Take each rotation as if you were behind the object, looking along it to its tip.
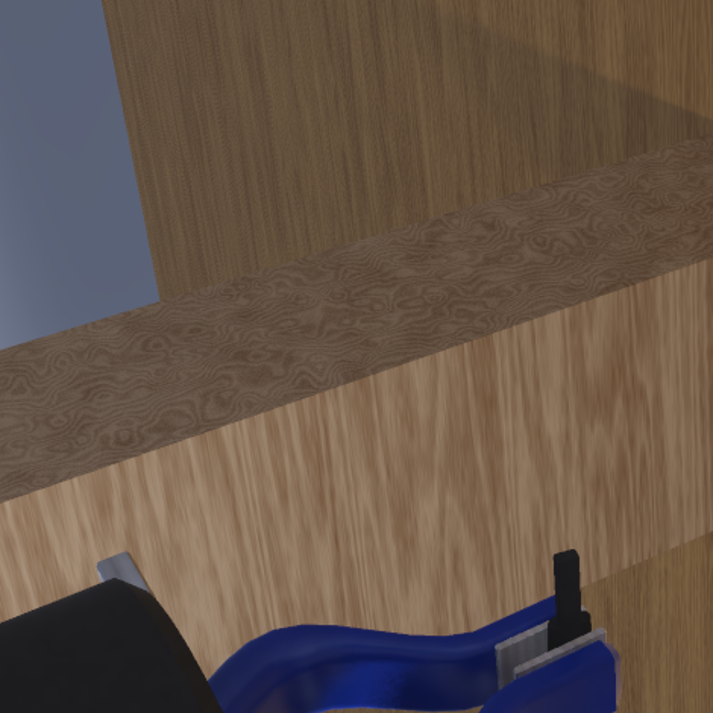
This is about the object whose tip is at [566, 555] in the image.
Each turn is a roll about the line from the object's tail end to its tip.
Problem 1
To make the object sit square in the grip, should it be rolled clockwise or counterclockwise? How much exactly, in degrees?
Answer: Clockwise, 11.7°

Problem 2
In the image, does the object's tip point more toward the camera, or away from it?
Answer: Toward
